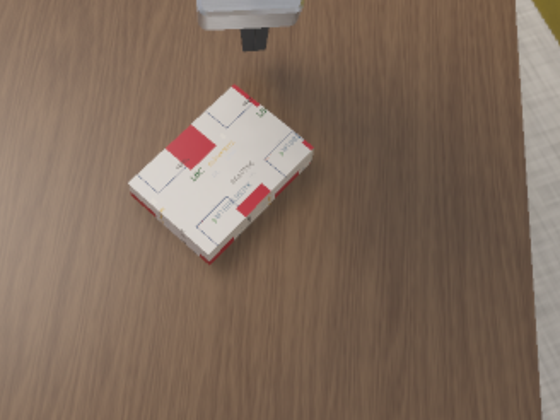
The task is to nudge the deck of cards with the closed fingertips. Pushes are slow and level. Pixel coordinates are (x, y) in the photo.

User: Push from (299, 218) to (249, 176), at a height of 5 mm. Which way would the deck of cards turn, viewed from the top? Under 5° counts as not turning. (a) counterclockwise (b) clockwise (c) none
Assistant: a
